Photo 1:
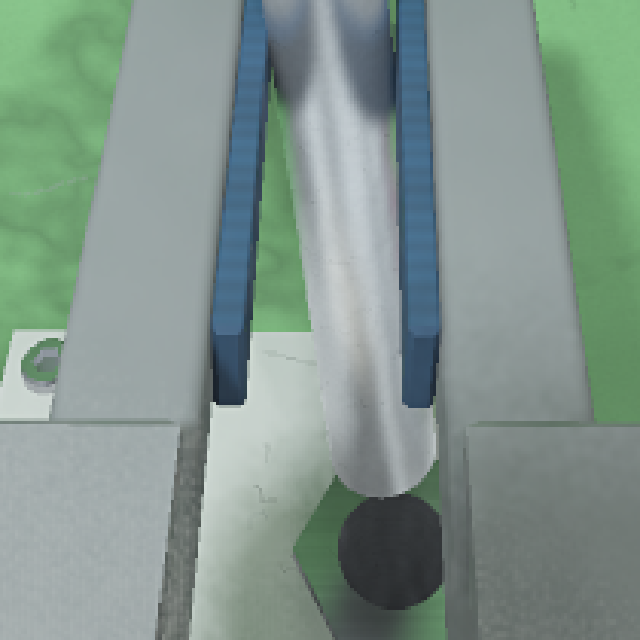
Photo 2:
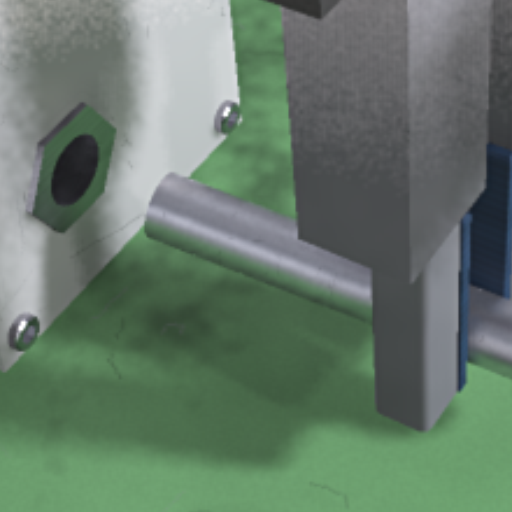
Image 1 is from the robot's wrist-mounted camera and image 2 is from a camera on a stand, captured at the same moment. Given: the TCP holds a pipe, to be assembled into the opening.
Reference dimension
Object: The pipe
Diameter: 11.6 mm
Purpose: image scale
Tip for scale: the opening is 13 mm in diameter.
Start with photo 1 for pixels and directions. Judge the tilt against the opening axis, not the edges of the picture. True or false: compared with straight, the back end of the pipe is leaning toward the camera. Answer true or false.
false

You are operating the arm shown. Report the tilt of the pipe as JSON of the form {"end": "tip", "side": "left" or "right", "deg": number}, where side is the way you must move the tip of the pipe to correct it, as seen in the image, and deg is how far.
{"end": "tip", "side": "left", "deg": 8}

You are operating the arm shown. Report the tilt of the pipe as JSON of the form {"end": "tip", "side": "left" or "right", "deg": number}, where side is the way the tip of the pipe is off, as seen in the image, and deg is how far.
{"end": "tip", "side": "right", "deg": 8}

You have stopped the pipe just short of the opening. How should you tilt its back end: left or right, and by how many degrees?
Right, 8°

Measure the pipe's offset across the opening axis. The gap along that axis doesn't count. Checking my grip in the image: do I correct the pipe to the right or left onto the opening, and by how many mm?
Right, 2.0 mm

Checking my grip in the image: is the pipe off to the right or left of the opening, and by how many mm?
Left, 2.0 mm

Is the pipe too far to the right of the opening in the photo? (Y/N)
N

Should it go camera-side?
Yes.

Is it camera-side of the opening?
No.

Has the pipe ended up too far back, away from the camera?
Yes
